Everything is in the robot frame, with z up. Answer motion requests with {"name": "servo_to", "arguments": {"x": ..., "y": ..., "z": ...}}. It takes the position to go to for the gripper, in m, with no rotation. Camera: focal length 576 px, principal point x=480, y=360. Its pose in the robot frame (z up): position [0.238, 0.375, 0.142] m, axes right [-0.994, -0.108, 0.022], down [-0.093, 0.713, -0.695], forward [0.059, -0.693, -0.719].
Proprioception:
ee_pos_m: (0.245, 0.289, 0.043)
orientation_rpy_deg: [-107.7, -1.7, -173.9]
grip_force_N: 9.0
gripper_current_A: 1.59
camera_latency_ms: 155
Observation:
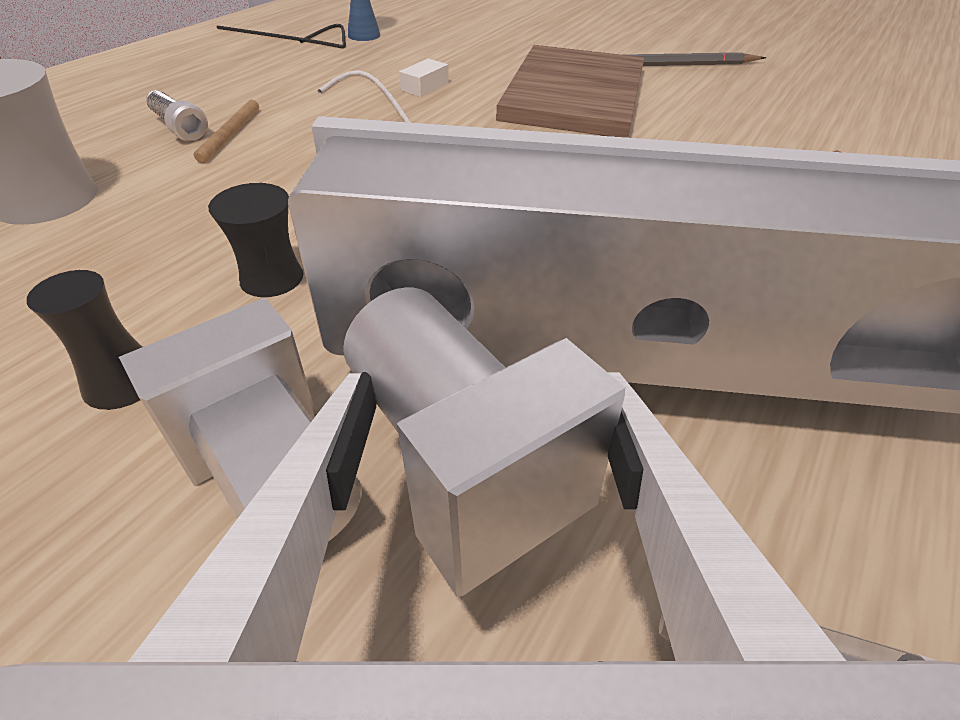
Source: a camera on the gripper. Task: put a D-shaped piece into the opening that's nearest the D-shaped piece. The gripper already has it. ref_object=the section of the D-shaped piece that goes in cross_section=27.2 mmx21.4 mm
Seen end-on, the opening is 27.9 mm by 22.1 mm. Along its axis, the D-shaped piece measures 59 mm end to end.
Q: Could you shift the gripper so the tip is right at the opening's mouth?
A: {"name": "servo_to", "arguments": {"x": 0.241, "y": 0.274, "z": 0.040}}
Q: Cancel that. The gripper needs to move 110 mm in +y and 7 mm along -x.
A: {"name": "servo_to", "arguments": {"x": 0.238, "y": 0.399, "z": 0.043}}
